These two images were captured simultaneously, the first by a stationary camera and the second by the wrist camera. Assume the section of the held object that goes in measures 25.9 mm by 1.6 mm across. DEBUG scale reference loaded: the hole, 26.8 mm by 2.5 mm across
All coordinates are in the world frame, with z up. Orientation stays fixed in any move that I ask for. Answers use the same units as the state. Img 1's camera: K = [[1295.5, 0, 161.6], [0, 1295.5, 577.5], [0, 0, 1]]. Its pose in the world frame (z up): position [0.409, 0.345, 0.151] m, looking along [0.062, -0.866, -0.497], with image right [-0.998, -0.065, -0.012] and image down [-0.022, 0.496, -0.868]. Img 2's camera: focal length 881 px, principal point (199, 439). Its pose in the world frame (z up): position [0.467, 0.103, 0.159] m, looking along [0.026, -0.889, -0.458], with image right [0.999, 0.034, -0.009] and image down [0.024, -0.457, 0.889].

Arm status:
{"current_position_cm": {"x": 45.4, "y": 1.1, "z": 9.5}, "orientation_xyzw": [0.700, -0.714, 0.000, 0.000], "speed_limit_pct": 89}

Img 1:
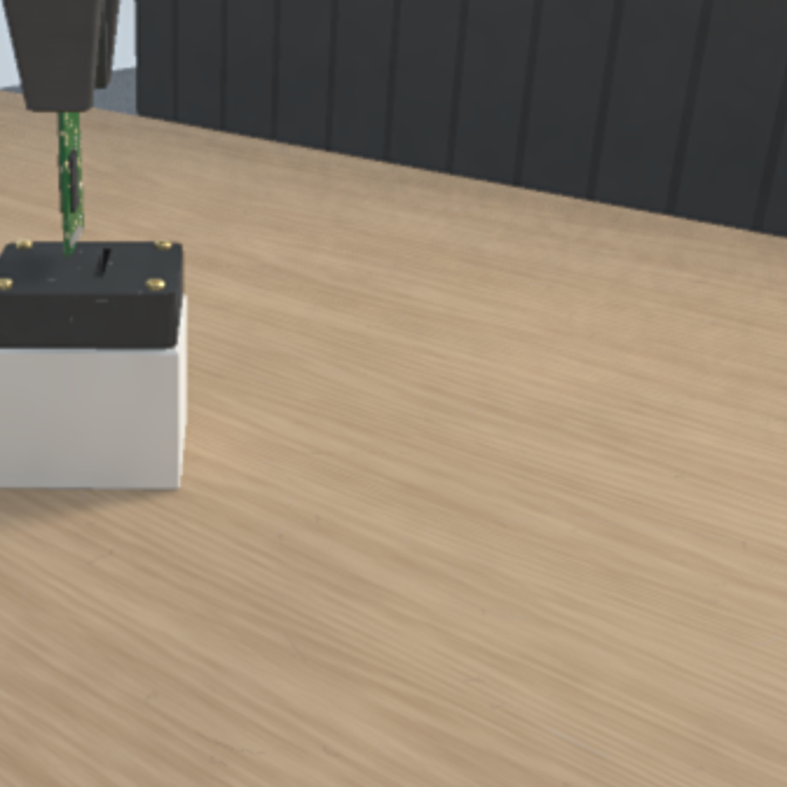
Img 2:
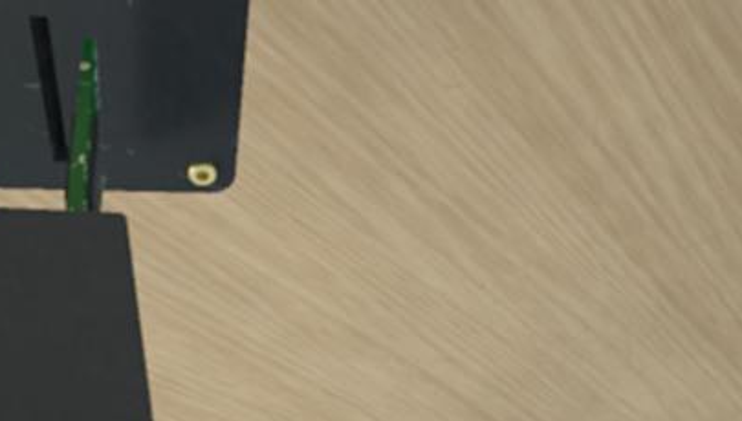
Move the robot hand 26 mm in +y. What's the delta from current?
{"x": 0.0, "y": 2.6, "z": 0.0}

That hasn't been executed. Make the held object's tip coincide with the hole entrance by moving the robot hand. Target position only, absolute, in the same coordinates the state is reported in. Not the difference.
{"x": 44.7, "y": 0.9, "z": 8.9}
